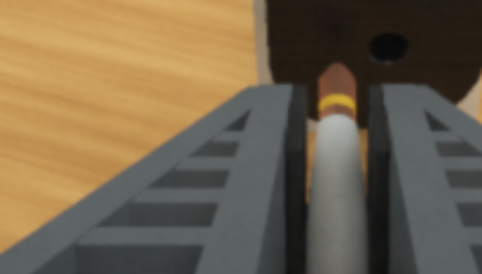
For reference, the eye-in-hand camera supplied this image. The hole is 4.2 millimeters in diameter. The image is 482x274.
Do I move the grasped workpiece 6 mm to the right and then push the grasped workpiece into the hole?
No. Tilt the grasped workpiece's tail end 3° to the right, pivoting on its tip. Then make that move, and slide it straight in.
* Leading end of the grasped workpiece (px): x=337, y=69
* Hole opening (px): x=388, y=48
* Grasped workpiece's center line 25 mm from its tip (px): x=337, y=256
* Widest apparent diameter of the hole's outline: 40 px
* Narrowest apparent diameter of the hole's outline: 29 px
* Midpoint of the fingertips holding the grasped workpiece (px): x=337, y=173
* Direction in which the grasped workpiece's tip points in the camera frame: [0.00, -0.75, 0.66]
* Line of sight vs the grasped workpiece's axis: 44°
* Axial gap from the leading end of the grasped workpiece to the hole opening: 3 mm
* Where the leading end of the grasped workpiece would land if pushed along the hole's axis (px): x=335, y=50
